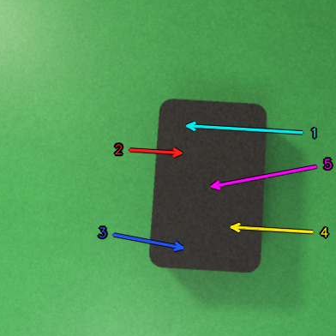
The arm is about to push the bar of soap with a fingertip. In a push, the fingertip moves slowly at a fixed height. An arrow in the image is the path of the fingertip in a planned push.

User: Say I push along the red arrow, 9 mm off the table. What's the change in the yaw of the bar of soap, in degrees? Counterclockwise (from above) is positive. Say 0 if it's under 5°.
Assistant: -9
